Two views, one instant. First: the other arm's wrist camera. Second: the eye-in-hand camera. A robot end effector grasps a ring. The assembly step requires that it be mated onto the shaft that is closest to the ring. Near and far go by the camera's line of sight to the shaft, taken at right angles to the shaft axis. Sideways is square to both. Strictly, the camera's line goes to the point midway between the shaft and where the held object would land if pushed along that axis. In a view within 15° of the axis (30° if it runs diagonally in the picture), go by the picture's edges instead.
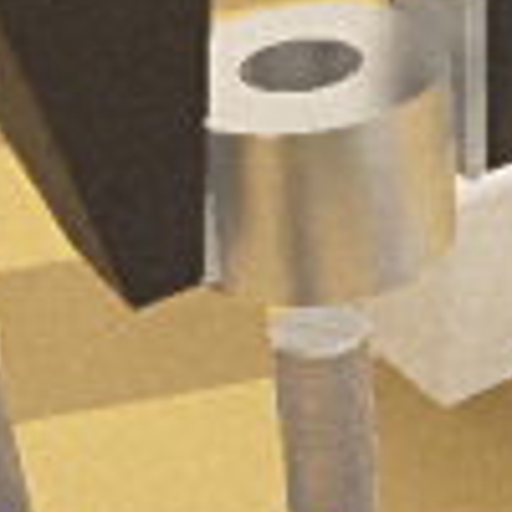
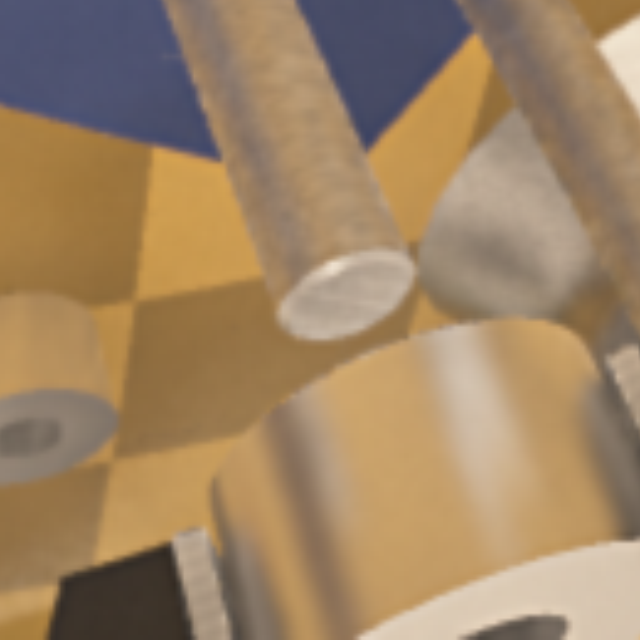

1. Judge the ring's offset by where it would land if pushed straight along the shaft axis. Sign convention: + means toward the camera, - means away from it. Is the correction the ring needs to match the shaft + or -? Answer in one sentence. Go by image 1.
The correction is -.
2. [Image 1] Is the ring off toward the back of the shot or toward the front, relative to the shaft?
Toward the front
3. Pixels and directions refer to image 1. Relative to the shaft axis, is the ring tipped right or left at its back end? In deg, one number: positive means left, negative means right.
1.5
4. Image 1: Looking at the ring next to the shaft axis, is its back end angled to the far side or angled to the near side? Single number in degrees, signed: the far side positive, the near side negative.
2.1
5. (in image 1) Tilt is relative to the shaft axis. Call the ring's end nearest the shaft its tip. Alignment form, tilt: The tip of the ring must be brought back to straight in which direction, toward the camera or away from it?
The tip must be brought back 2.1° away from the camera.
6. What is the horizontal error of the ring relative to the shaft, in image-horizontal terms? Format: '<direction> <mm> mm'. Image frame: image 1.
right 0.7 mm
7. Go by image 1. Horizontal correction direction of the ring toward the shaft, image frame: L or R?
L
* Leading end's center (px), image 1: [319, 234]
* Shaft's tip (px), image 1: [317, 322]
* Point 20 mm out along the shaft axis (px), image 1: [300, 112]
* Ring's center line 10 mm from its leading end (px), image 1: [306, 122]
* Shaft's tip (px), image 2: [350, 301]
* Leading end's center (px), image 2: [402, 441]
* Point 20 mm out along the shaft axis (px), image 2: [456, 588]
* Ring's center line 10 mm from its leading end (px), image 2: [454, 587]
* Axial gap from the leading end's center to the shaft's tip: 9.5 mm
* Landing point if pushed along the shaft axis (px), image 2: [354, 313]
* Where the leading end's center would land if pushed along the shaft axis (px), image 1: [326, 330]
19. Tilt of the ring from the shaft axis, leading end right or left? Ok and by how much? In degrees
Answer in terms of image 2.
0.2 degrees right
